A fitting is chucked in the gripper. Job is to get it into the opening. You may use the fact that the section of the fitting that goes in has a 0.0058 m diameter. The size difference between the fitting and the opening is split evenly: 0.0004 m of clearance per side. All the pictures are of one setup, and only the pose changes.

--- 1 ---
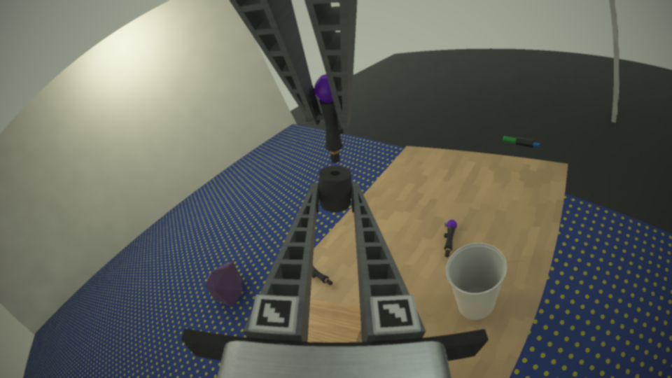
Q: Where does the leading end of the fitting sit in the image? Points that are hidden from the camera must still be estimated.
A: [335, 160]

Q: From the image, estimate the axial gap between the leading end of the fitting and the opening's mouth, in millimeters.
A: 9

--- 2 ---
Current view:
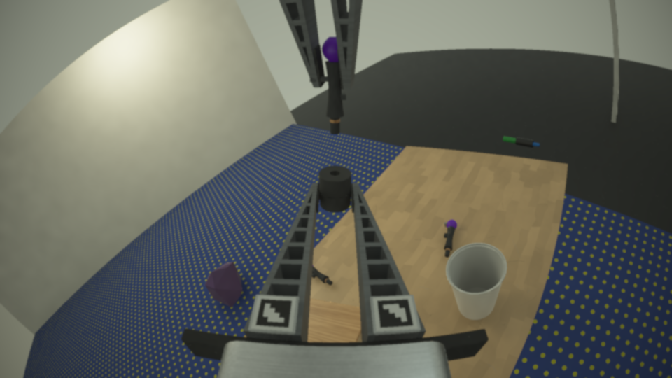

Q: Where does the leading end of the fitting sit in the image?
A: [335, 132]

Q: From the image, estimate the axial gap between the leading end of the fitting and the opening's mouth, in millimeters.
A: 27

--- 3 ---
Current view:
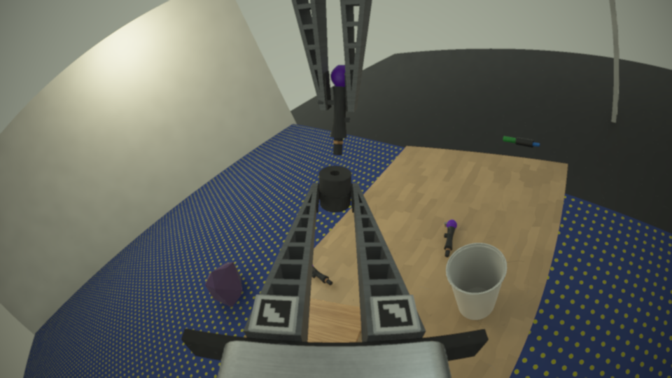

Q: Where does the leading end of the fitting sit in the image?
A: [337, 154]

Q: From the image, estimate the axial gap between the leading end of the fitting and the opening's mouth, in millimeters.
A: 11

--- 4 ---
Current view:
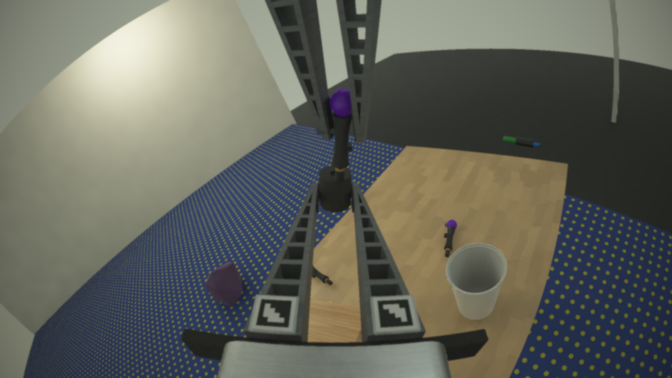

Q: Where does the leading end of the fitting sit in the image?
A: [339, 178]

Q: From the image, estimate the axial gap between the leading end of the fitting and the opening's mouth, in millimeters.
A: 0

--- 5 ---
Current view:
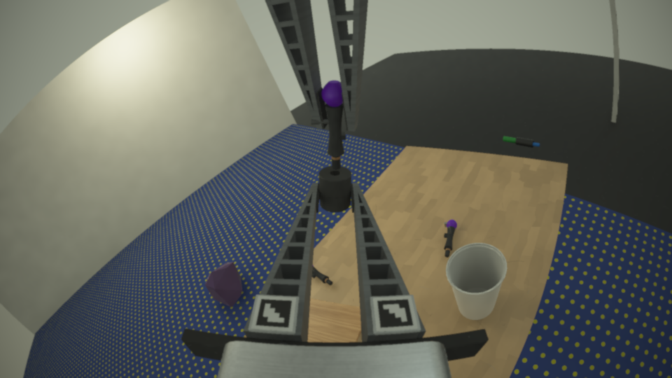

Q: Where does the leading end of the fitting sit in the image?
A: [336, 167]

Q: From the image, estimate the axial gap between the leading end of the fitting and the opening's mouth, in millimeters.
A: 2

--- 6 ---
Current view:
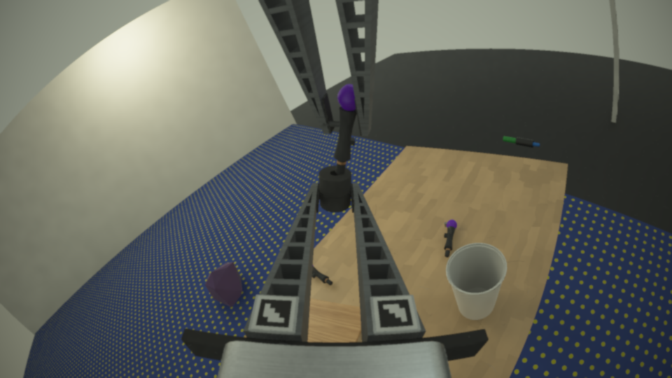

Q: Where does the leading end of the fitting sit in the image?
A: [340, 172]

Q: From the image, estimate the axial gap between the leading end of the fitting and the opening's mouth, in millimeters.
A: 0

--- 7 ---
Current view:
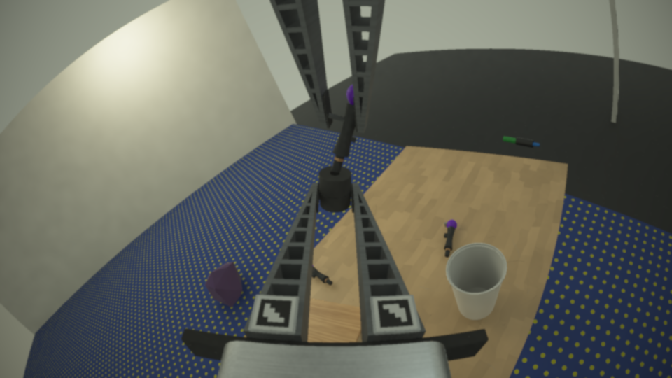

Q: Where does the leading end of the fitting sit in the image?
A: [335, 170]

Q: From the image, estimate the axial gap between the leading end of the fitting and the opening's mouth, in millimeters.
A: 2

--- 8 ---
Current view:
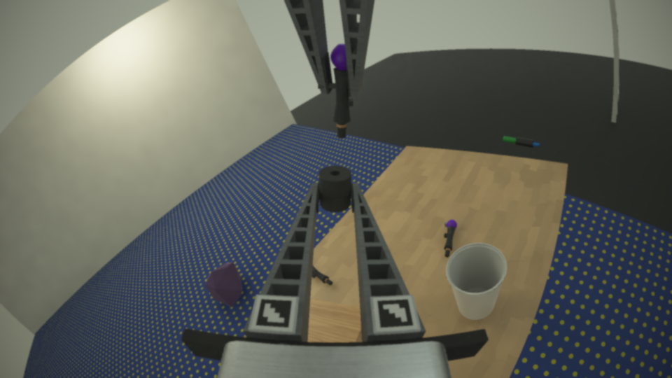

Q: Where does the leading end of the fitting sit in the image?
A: [341, 136]

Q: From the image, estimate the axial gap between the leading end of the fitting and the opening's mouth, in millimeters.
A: 23
